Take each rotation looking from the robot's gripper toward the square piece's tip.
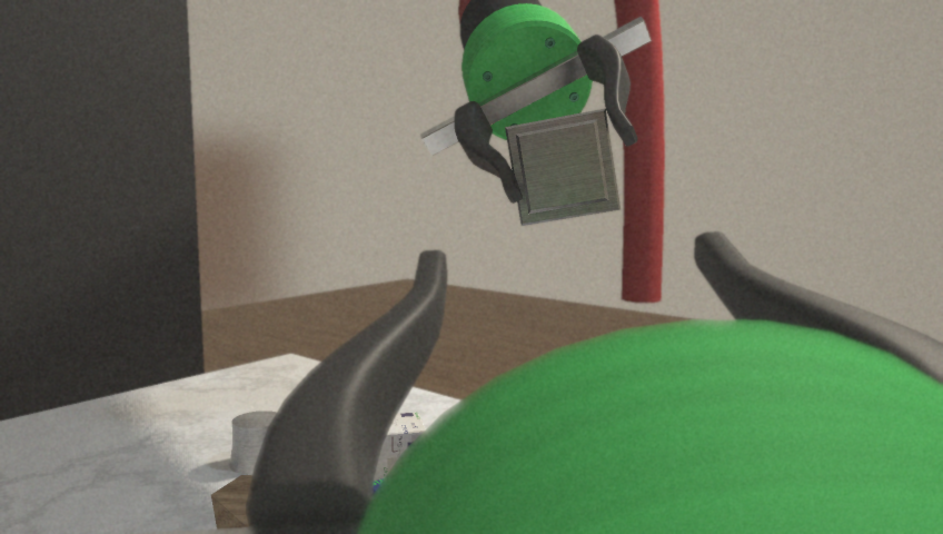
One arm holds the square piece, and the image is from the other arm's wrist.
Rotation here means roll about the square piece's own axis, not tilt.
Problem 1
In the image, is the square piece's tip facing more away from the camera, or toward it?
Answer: Toward
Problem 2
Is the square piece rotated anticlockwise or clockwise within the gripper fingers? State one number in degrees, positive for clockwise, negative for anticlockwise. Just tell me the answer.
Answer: -17
